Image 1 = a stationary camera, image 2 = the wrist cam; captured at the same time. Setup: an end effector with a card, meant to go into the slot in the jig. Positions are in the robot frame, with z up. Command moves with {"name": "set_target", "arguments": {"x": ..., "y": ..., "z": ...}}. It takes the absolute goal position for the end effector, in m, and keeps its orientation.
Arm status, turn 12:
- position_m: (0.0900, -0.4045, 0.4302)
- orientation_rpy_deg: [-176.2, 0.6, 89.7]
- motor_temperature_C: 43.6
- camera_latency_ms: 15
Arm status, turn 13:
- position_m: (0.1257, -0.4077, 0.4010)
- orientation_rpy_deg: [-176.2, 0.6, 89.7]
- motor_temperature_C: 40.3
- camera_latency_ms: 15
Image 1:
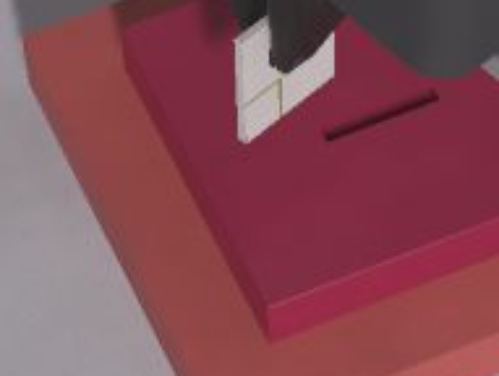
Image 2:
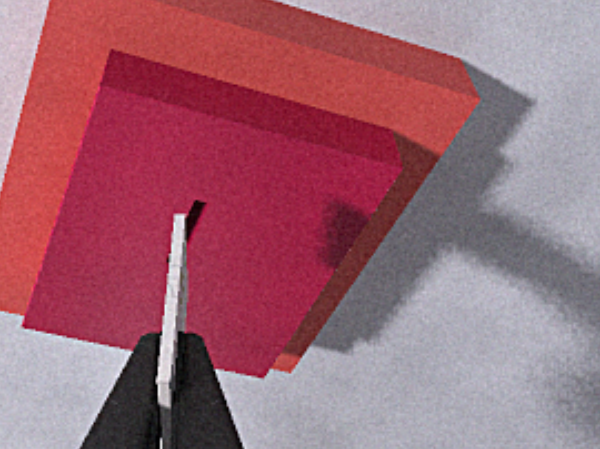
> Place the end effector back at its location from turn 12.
{"name": "set_target", "arguments": {"x": 0.0900, "y": -0.4045, "z": 0.4302}}
